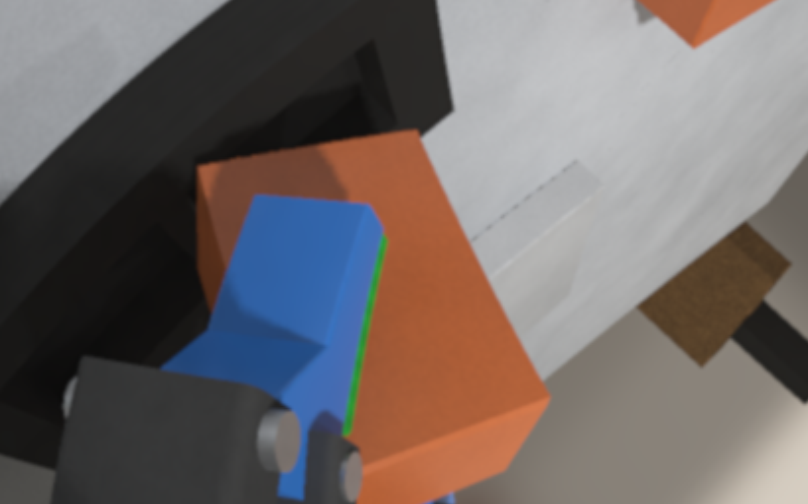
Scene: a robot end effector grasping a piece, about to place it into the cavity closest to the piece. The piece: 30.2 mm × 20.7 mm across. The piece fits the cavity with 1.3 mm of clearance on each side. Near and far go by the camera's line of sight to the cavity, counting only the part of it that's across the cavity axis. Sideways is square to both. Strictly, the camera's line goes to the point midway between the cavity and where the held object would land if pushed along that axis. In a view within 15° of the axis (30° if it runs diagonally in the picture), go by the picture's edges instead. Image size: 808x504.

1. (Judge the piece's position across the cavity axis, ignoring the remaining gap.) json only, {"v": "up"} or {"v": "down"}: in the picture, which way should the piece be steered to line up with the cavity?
{"v": "up"}
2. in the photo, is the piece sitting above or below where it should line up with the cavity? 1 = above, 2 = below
2
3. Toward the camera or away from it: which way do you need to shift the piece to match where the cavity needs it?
Away
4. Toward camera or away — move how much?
3 mm away from the camera.
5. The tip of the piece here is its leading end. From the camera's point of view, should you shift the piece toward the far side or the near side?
The far side
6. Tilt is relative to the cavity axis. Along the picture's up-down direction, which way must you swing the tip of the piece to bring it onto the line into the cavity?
Downward
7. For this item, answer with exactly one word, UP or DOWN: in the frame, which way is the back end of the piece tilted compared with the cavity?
DOWN
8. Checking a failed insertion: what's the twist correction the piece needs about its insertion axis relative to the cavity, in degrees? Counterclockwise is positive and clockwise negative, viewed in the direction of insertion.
26°
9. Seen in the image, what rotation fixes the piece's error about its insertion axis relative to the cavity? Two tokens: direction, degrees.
anticlockwise 26
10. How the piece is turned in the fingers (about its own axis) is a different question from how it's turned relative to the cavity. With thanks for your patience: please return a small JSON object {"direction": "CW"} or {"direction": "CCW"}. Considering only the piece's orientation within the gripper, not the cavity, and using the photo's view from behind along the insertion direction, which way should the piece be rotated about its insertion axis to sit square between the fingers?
{"direction": "CCW"}
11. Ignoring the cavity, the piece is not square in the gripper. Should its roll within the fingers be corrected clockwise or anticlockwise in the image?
Anticlockwise
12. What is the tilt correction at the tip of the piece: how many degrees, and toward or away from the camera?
7° toward the camera
